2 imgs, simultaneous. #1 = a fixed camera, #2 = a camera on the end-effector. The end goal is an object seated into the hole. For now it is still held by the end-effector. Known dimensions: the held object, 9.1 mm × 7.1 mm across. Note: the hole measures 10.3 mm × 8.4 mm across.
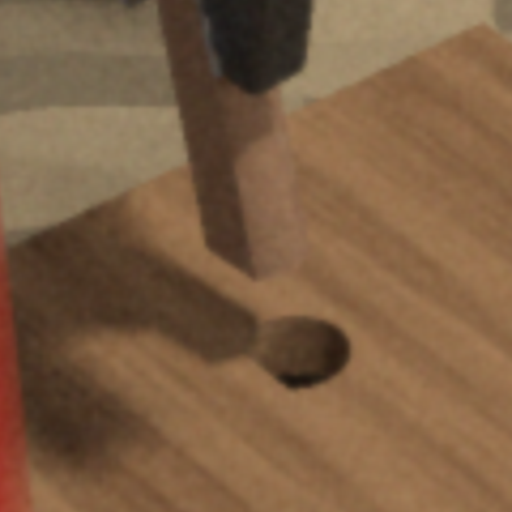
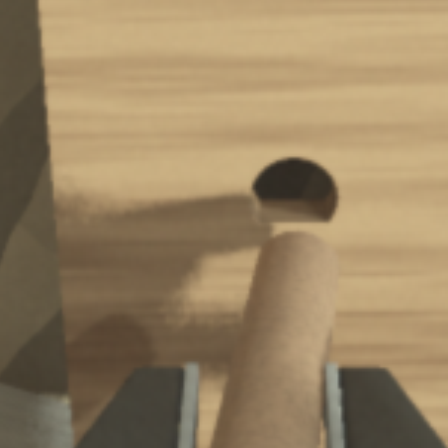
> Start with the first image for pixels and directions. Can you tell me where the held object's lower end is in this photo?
(256, 253)
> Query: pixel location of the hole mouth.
(290, 351)
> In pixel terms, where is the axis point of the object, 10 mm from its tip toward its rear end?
(236, 152)
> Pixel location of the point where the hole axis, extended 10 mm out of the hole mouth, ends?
(282, 259)
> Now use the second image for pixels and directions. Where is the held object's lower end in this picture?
(297, 268)
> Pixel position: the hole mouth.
(293, 198)
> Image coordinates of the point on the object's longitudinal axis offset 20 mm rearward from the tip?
(278, 373)
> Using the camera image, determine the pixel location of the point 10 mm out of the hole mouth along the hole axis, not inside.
(296, 236)
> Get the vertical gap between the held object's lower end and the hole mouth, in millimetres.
12.1
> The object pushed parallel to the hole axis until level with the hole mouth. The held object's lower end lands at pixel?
(294, 219)
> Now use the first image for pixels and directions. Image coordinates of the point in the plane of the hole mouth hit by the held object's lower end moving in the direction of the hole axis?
(267, 364)
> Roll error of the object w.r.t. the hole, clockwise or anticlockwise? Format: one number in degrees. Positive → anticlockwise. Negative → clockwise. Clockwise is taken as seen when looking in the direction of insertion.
-1
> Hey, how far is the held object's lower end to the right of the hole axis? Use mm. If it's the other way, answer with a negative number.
-2.2
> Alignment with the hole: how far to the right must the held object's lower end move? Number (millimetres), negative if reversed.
+2.2
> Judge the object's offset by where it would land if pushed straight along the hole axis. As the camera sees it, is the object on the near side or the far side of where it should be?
the near side
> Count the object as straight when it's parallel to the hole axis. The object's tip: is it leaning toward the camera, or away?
toward
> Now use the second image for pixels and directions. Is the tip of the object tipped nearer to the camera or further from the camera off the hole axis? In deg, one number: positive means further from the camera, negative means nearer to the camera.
-1
